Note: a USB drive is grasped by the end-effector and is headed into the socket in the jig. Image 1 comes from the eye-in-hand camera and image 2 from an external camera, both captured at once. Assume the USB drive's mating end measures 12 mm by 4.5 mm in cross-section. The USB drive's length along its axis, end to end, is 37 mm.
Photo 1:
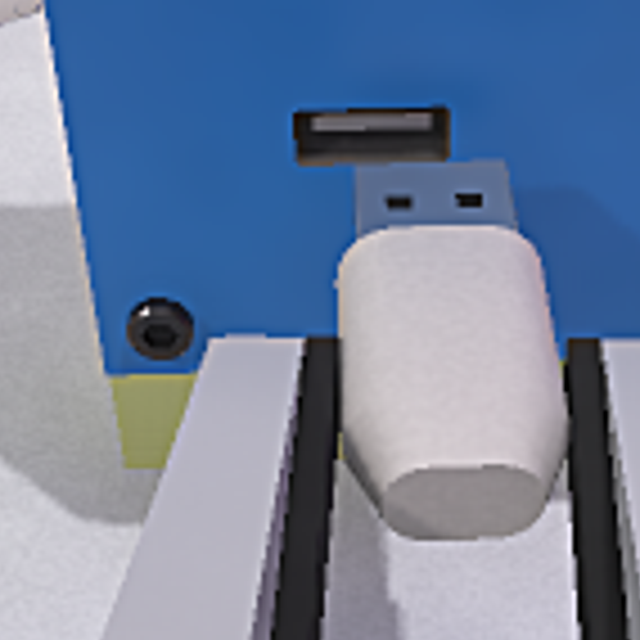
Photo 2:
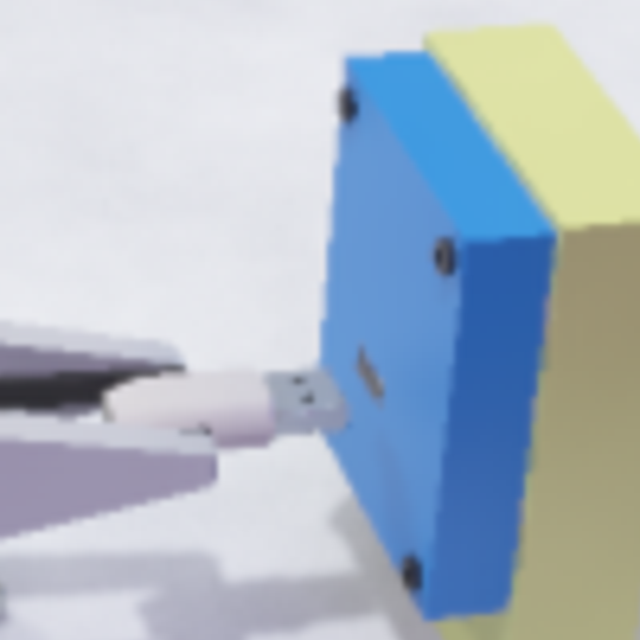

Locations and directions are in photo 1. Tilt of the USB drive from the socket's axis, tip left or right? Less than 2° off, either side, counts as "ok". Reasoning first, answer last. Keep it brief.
Tip at [429, 185]
30 mm back along its center line: [456, 435]
If it were straight, that would be at [456, 434]
The difference has a component of 0.3 px left
At about 15.29 px/mm, that's 0.3 / 15.29 = 0.0 mm
Its rear end leans asin(0.0 / 30) = 0° that way
Final answer: ok
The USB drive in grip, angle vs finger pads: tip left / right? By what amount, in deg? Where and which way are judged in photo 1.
left, 4°
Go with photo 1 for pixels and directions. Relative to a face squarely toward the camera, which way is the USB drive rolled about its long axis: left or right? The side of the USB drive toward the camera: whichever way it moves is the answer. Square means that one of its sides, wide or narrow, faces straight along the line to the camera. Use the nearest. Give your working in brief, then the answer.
Across its tip, its midline runs from [353, 187] to [506, 183]
Square to the camera, that would run from [353, 193] to [505, 177]
So it's rolled about 5° right
Final answer: right
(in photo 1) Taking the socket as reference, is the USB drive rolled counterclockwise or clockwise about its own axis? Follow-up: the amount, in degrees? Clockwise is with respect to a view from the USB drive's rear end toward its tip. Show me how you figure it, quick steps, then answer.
Across its tip, its midline runs from [353, 187] to [506, 183]
Matched to the socket, that would run from [353, 187] to [506, 183]
So it's rolled about 0°
Final answer: 0°
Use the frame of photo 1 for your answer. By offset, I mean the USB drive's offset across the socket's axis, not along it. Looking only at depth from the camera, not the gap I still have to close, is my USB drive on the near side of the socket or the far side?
It's on the far side.
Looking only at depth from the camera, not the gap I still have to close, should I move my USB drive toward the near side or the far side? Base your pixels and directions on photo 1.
Toward the near side.
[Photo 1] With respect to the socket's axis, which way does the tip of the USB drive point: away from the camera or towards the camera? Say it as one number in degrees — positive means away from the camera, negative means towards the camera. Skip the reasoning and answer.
0
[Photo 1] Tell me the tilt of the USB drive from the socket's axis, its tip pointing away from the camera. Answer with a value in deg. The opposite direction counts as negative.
0
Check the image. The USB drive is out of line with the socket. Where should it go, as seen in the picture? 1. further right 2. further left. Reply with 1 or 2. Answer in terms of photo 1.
2
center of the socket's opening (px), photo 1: [372, 136]
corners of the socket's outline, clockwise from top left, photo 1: [292, 110], [450, 106], [450, 162], [295, 166]
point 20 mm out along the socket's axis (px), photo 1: [381, 281]
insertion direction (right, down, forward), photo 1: [-0.08, -0.66, 0.74]
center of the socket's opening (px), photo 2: [369, 376]
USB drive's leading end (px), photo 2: [337, 397]
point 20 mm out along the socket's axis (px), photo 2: [247, 389]
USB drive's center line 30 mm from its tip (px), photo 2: [151, 418]
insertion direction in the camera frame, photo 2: [0.94, -0.12, 0.31]
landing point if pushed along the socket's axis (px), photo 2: [377, 393]
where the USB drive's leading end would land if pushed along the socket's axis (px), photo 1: [425, 140]
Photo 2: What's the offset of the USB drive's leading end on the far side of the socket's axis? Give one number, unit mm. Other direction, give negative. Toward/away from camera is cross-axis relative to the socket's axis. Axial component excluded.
-3.3
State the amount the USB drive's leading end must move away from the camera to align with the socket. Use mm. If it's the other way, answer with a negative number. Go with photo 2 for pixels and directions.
3.3
